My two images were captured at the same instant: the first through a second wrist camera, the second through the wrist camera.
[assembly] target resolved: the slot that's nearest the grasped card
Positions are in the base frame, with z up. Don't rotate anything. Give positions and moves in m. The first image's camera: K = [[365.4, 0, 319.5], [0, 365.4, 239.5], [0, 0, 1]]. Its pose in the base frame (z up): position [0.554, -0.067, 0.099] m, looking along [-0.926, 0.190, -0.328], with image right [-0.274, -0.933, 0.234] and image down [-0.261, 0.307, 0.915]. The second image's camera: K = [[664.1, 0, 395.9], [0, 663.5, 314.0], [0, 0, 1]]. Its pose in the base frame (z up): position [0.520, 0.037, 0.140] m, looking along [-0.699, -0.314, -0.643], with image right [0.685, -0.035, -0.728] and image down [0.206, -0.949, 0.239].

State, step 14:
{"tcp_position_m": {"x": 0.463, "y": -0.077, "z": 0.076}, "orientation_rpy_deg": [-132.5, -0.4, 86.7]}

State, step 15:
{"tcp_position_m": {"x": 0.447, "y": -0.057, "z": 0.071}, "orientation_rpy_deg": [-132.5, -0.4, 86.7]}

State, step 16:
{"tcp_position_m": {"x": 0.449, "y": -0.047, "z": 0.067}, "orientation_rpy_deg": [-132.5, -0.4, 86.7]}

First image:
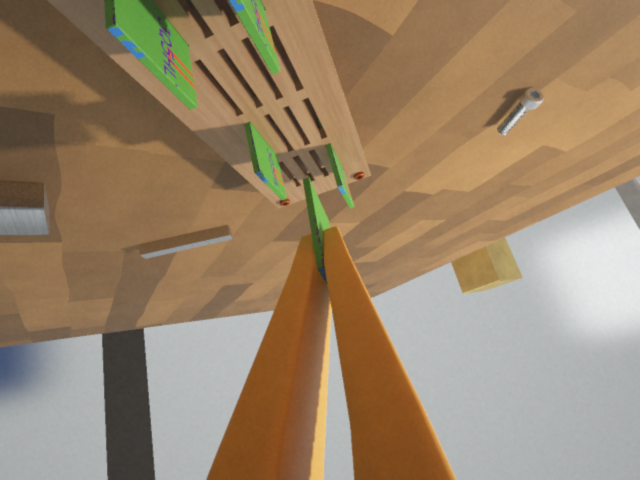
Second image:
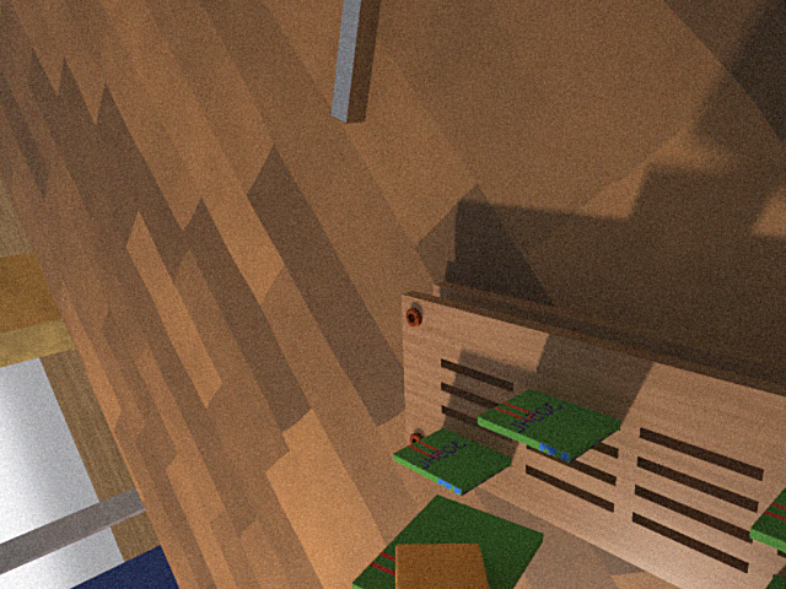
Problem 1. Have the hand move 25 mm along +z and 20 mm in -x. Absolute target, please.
{"x": 0.429, "y": -0.047, "z": 0.092}
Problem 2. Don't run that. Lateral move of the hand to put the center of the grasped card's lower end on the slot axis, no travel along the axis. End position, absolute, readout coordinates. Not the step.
{"x": 0.449, "y": -0.047, "z": 0.067}
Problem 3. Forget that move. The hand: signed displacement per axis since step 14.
{"x": -0.014, "y": 0.030, "z": -0.009}
